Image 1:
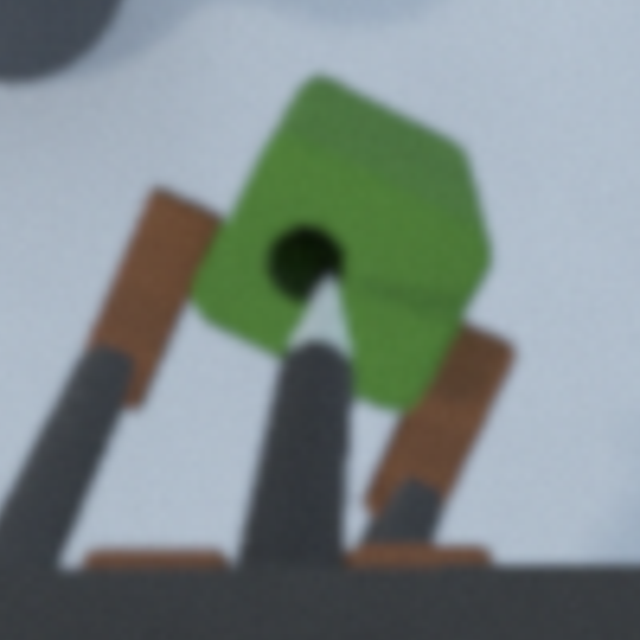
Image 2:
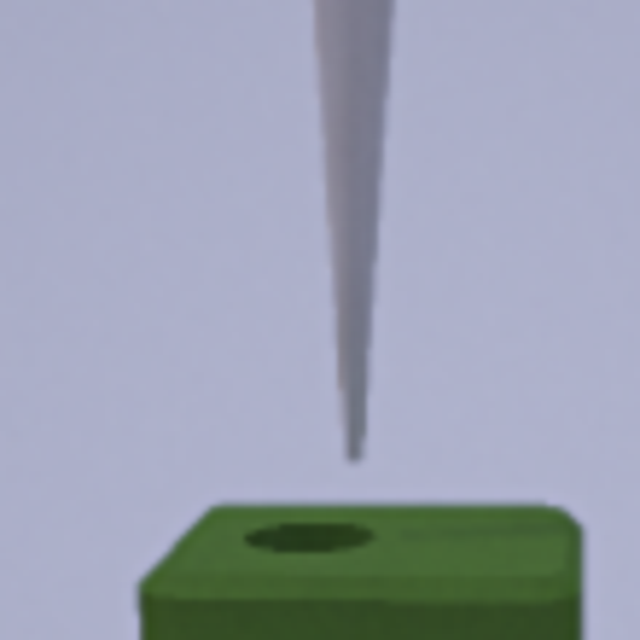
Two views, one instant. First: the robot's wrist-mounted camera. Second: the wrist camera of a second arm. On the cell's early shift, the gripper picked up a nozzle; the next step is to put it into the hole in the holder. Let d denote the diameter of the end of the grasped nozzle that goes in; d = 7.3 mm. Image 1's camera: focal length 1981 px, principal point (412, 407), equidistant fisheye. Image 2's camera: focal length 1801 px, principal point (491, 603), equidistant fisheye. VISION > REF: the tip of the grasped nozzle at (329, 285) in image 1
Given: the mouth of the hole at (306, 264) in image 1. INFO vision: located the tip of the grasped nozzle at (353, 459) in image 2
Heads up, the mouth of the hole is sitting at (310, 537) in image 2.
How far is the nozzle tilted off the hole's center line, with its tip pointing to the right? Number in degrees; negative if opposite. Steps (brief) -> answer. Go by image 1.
Tip at (329, 285)
50 mm back along its center line: (313, 392)
If it were straight, that would be at (309, 385)
The difference has a component of 3.8 px to the right
At about 10.73 px/mm, that's 3.8 / 10.73 = 0.4 mm
Its back end leans asin(0.4 / 50) = 0° that way
Answer: 0
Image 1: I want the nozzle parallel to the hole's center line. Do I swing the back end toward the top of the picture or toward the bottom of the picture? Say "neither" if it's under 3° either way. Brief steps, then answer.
Tip at (329, 285)
50 mm back along its center line: (313, 392)
If it were straight, that would be at (309, 385)
The difference has a component of 7.5 px toward the bottom of the picture
At about 10.44 px/mm, that's 7.5 / 10.44 = 0.7 mm
Its back end leans asin(0.7 / 50) = 1° that way, so its tip points toward the top of the picture
Answer: neither
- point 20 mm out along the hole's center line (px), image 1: (297, 295)
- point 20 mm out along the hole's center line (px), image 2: (304, 266)
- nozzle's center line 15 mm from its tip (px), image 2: (353, 254)
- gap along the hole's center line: 5.8 mm
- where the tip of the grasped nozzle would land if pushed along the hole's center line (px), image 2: (355, 537)
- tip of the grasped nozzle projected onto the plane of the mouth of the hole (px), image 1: (331, 276)
